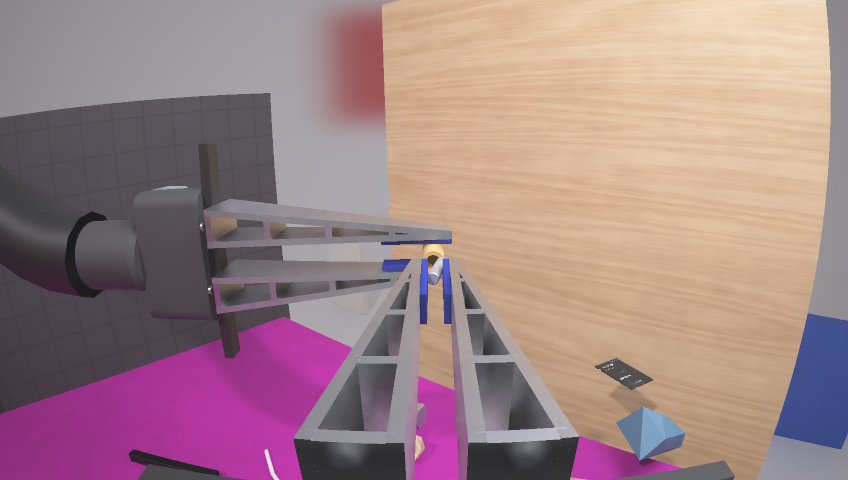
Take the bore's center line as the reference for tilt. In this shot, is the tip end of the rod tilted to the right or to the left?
It's tilted to the right.

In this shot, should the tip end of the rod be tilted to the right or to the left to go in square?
It should be tilted to the left.

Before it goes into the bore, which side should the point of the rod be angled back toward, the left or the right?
It should be angled back toward the left.

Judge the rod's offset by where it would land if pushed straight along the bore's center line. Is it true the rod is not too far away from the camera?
Yes

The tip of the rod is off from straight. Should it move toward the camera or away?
toward

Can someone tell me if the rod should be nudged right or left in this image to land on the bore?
It should be nudged left.

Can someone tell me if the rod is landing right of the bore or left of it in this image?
It's landing right of it.
